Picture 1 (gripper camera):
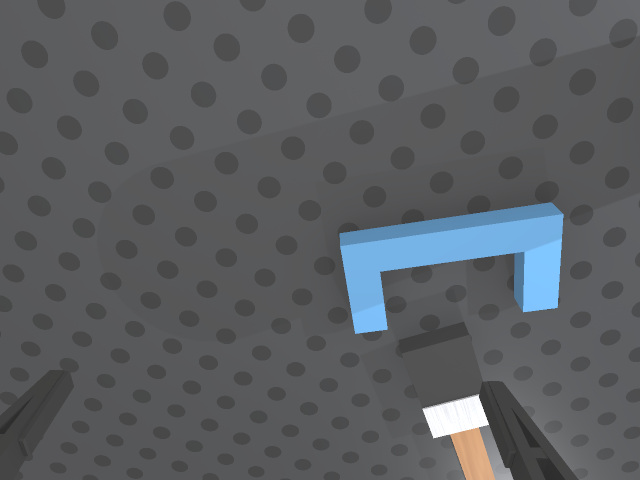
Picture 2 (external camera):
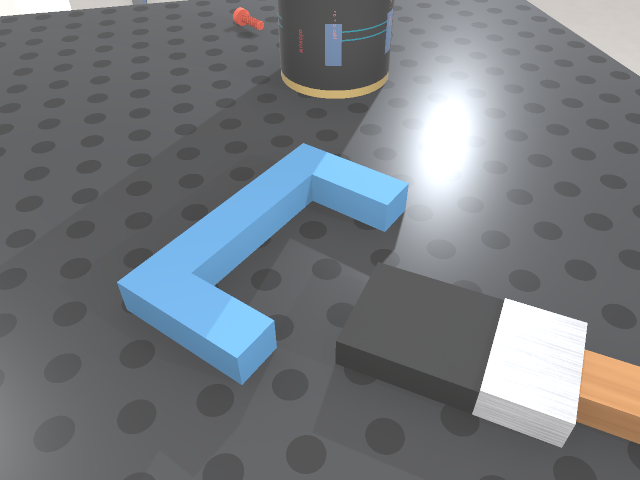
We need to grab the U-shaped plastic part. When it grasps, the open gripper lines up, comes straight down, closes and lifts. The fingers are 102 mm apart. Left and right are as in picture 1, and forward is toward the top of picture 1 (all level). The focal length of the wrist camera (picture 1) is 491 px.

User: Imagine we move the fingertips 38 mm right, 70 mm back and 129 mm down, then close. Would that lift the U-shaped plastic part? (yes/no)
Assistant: yes

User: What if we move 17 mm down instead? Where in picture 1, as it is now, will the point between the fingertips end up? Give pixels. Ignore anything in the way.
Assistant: (281, 340)

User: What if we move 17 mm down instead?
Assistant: (281, 340)
